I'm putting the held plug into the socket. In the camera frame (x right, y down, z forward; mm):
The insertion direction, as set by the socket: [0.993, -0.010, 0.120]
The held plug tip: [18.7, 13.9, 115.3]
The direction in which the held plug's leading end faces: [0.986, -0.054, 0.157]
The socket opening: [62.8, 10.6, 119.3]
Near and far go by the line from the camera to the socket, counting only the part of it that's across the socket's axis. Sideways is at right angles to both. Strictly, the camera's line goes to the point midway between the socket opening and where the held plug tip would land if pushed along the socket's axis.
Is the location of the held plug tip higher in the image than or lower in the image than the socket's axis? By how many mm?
2.7 mm lower
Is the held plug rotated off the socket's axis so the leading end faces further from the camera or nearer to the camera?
further
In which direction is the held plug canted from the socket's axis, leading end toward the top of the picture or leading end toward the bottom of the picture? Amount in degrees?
2.7 degrees up
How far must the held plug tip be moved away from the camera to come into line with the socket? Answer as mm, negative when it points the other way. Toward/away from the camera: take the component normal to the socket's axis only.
-1.6
